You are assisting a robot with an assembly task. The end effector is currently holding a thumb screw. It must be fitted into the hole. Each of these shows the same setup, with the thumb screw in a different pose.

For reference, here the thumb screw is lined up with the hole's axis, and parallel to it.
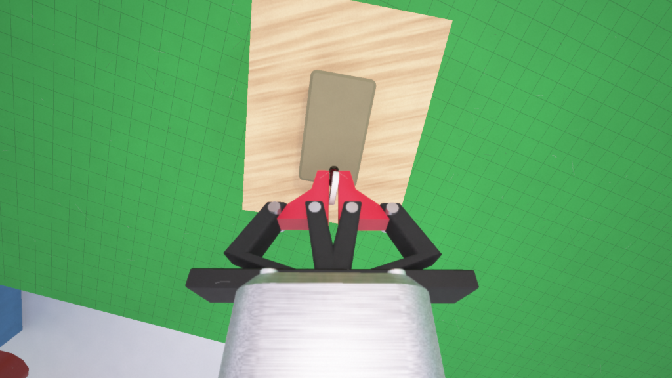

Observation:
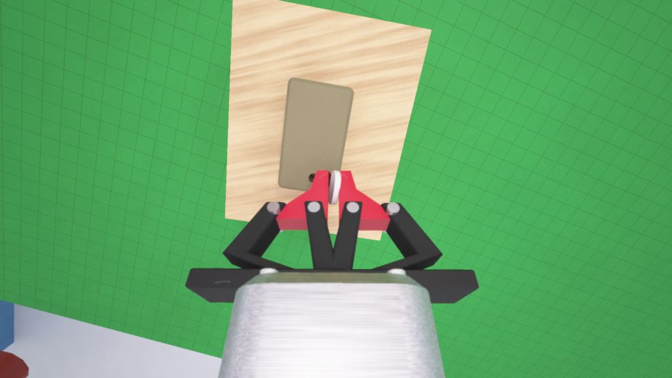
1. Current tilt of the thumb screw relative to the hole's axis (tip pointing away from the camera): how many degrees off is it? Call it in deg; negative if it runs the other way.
3
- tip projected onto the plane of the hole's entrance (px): (325, 173)
